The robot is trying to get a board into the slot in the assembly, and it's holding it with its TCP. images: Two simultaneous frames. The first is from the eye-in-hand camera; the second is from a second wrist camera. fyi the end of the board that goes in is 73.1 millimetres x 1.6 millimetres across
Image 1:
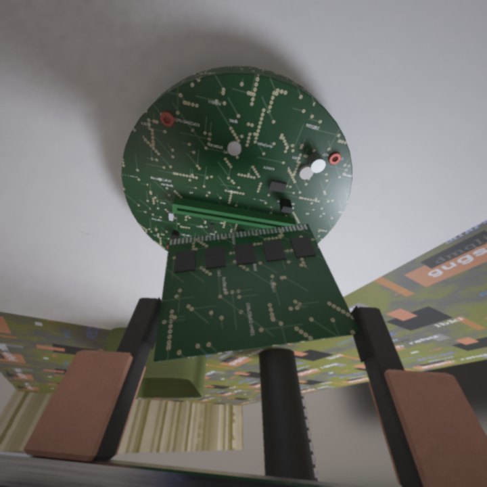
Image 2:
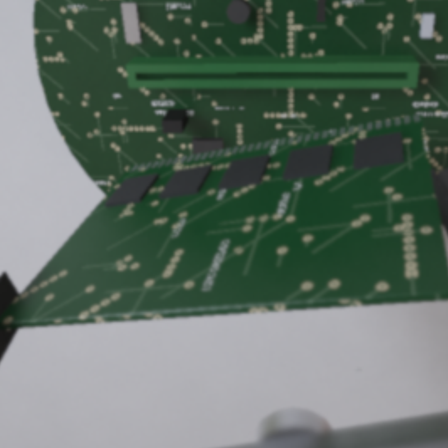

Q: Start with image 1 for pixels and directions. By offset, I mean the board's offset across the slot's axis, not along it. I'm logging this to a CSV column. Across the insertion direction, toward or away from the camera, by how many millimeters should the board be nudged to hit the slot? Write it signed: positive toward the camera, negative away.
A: -9.7
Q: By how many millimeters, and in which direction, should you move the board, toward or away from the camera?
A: 9.7 mm away from the camera
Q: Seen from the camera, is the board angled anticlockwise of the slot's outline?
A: Yes
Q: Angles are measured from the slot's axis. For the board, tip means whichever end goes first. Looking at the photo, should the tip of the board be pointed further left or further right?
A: It should be pointed further right.
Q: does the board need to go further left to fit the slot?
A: yes
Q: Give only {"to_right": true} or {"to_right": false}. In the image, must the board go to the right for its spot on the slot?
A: {"to_right": false}
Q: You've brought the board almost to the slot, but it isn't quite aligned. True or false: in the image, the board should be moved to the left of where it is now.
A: True
